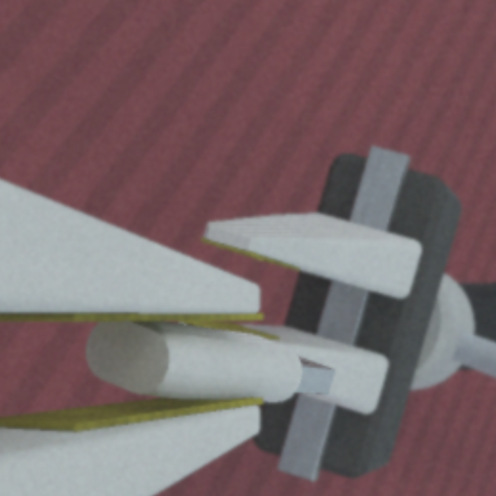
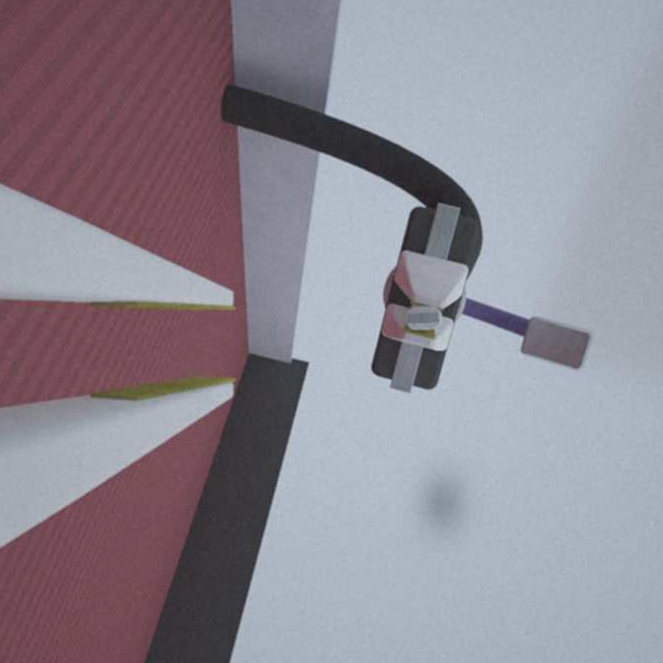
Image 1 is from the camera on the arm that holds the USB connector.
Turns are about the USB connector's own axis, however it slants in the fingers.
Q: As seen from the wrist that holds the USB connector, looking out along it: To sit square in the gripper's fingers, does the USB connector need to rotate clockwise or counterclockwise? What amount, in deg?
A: Counterclockwise, 17°

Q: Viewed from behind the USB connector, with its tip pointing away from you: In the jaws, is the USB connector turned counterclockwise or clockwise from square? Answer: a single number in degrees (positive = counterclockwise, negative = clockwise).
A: -17

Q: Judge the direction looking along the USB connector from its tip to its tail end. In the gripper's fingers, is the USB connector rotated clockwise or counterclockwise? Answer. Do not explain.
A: Counterclockwise

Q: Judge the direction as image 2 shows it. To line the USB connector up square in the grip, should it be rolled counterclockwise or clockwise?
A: Clockwise
